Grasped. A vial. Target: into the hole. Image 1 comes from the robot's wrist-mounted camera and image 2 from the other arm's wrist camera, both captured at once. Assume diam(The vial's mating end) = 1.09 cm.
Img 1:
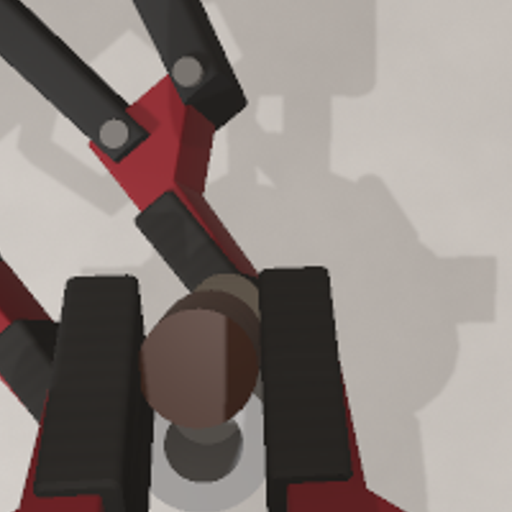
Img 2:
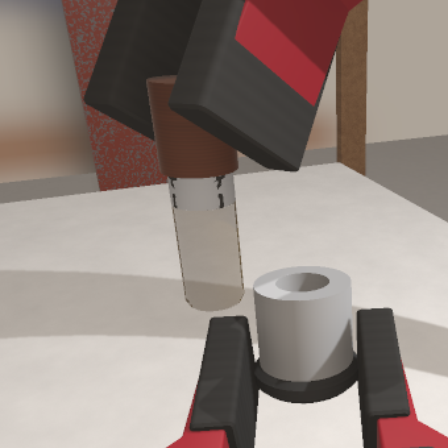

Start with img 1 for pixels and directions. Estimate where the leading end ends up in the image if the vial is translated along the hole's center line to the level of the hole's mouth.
[227, 307]

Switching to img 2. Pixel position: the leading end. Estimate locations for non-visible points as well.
[215, 299]

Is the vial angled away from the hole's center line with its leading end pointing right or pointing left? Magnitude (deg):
0.2° left

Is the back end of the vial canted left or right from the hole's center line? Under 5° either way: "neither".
neither

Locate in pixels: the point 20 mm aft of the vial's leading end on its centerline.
[203, 198]

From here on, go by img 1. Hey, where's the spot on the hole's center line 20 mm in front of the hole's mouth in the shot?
[197, 495]

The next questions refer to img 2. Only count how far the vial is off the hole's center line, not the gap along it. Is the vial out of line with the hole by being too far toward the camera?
Yes

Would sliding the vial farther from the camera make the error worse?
No

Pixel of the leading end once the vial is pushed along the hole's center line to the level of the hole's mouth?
[216, 309]

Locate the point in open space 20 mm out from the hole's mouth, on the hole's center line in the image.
[297, 190]

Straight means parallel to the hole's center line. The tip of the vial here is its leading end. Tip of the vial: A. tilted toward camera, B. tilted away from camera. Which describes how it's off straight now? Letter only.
B

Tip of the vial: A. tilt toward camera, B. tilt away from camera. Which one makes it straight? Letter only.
A

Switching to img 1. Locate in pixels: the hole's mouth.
[203, 444]

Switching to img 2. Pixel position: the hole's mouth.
[302, 282]

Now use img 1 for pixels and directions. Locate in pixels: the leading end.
[227, 310]
